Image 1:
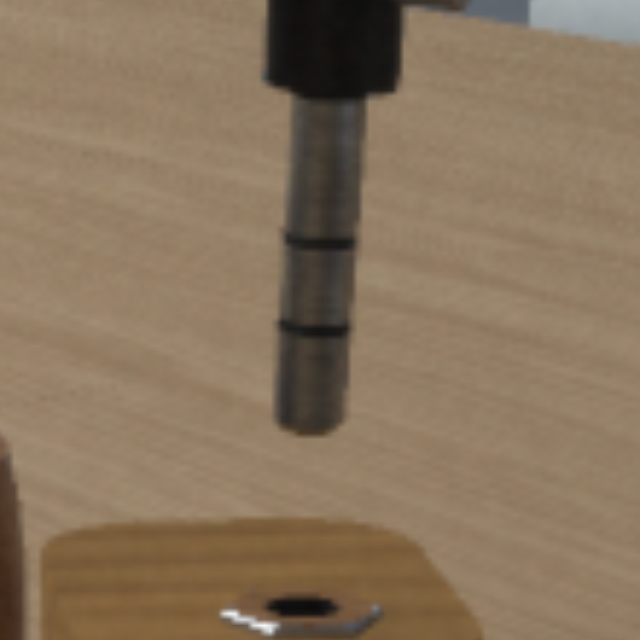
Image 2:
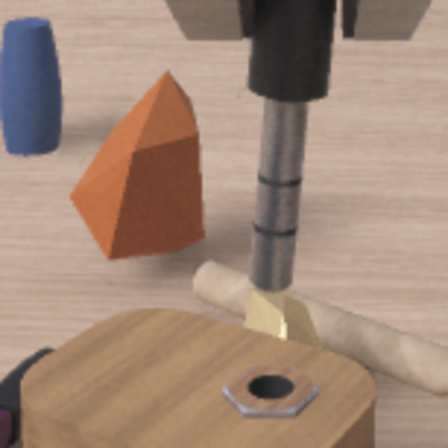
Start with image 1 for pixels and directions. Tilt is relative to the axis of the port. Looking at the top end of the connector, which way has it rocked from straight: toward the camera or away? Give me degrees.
Toward the camera, 4.4°
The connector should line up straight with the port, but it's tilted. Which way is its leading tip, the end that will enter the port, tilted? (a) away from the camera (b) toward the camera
a
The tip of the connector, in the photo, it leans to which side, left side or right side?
left
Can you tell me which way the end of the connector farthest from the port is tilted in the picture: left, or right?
Right
